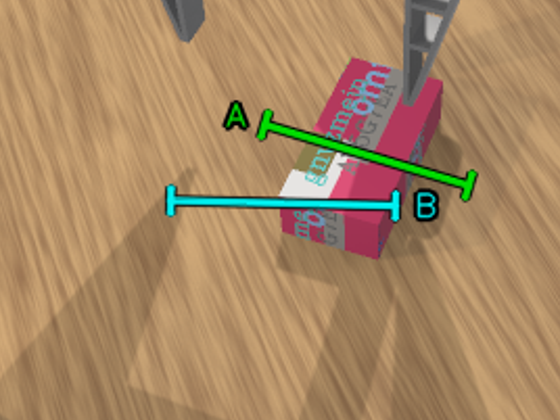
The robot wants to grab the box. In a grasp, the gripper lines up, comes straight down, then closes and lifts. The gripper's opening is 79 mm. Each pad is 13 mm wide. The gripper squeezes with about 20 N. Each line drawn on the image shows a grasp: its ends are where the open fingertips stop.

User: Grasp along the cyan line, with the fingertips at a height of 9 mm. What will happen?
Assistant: A finger hits the box on the way in.
